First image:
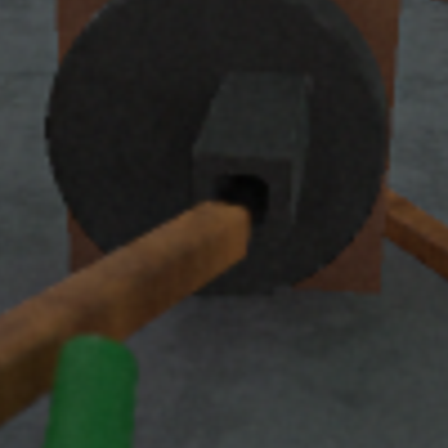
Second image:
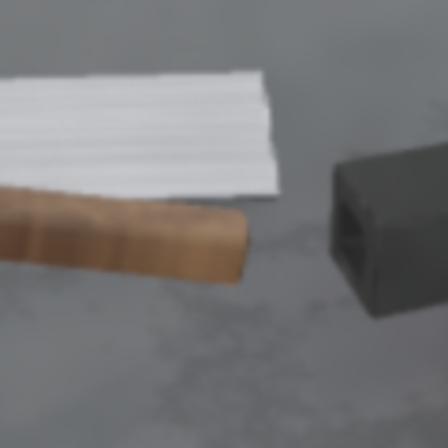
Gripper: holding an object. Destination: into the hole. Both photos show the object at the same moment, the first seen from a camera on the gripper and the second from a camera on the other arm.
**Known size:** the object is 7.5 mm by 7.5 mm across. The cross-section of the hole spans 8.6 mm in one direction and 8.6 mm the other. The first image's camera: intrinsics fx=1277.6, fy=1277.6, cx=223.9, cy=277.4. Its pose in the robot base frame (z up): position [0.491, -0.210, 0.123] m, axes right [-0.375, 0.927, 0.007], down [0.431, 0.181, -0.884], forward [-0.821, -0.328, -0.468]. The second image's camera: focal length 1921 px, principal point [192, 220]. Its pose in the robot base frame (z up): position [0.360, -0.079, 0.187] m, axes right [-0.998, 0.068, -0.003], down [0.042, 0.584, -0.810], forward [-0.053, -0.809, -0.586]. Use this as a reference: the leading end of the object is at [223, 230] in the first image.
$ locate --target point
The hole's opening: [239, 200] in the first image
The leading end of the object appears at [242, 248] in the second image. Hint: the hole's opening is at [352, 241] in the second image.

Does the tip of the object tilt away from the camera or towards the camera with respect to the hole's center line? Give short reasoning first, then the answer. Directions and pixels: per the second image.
If it were straight, the object would be seen about 74° from end-on
It's seen about 79° from end-on
Its tail end leans 79 - 74 = 5° away from the camera, so its tip points towards the camera
Answer: towards
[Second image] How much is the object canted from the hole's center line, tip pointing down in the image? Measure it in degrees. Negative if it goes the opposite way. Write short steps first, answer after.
Tip at [242, 248]
20 mm back along its center line: [82, 231]
If it were straight, that would be at [86, 279]
The difference has a component of 48.1 px up in the image
At about 8.2 px/mm, that's 48.1 / 8.2 = 5.9 mm
Its tail end leans asin(5.9 / 20) = 17° that way, so its tip points down in the image
Answer: 17
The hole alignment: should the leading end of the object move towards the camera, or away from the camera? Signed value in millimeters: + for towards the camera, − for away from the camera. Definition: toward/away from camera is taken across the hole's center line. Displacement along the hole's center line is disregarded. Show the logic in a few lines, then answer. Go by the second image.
The second image: tip at [242, 248], hole at [352, 241]
The first image: tip at [223, 230], hole at [239, 200]
Let g be the gap along the axis, d the offset away from the second image's camera, and s the offset downward in the second image
s ≈ -1.8 mm
In the second image it looks 13.5 mm out along the axis: 0.95 g + 0.33 d = 13.5
In the first image it looks -0.9 mm across the axis (right is positive): -0.6 d + 0.8 s = -0.9
Solving: g = 14.5 mm, d = -0.9 mm
Answer: -0.9
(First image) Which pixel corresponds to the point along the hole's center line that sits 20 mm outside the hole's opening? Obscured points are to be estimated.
[221, 260]
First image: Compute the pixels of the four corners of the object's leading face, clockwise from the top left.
[203, 203], [247, 210], [244, 256], [200, 249]
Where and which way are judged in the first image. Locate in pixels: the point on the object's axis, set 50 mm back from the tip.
[50, 338]
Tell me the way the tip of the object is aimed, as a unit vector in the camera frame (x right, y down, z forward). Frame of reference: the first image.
[0.36, -0.26, 0.89]
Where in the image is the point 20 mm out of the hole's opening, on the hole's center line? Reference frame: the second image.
[202, 271]
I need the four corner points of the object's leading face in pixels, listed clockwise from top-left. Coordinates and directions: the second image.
[244, 211], [250, 242], [239, 285], [234, 254]
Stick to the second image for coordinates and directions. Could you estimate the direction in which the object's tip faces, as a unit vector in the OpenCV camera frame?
[0.98, 0.11, 0.16]
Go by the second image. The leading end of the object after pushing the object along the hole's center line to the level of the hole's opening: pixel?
[351, 226]
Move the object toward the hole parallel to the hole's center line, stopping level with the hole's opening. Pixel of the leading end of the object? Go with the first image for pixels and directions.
[236, 188]
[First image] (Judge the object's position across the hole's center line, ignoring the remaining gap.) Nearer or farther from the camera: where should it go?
farther
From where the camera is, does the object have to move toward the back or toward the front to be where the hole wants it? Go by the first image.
back
